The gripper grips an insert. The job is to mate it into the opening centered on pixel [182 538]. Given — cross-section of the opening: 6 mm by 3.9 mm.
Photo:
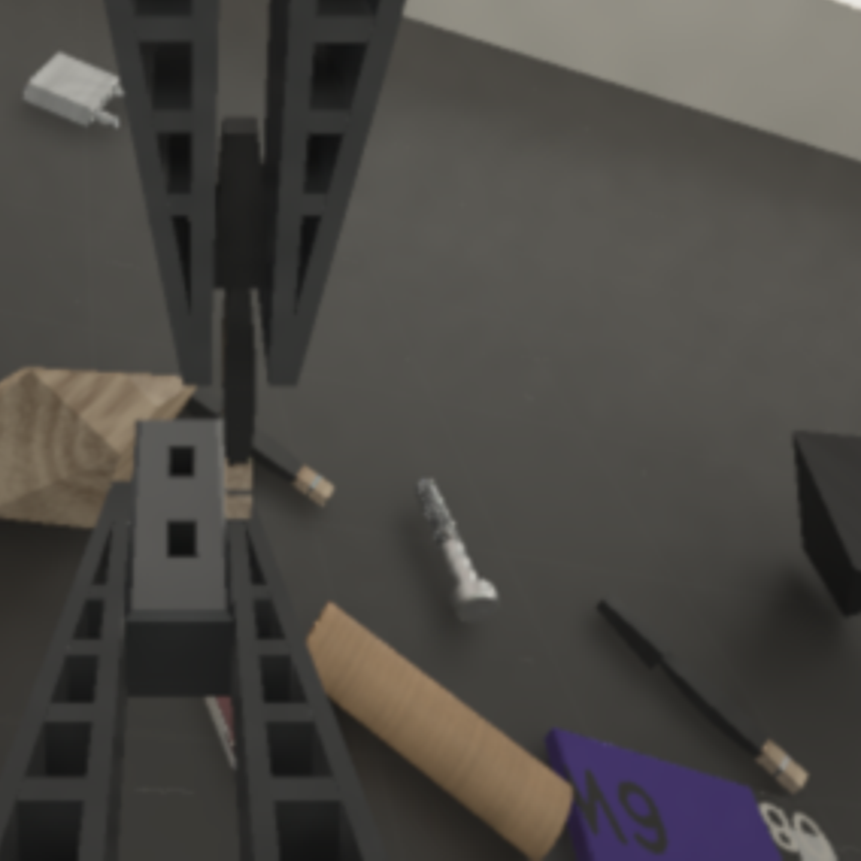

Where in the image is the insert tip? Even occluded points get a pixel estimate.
x=236, y=503
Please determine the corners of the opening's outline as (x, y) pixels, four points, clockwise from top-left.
x=168, y=521, x=195, y=521, x=196, y=557, x=167, y=557
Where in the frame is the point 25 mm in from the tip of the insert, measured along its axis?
x=238, y=347
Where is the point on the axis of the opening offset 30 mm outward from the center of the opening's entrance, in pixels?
x=182, y=366
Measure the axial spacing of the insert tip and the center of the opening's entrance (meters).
0.0115
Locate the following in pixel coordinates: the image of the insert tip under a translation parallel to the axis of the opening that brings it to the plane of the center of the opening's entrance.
x=234, y=565
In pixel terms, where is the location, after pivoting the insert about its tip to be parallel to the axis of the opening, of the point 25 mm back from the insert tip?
x=242, y=347
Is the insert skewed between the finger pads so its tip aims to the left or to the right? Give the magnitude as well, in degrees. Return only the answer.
1° right
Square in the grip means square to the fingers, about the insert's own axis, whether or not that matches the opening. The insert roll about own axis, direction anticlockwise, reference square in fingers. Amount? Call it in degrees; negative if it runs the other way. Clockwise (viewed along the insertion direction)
0
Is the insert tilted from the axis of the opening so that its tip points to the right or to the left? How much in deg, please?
1° right
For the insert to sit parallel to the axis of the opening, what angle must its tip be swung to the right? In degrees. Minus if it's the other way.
-1
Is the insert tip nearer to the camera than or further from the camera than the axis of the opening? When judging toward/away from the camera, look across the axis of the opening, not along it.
nearer
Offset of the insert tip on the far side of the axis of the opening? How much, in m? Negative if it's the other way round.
-0.0041
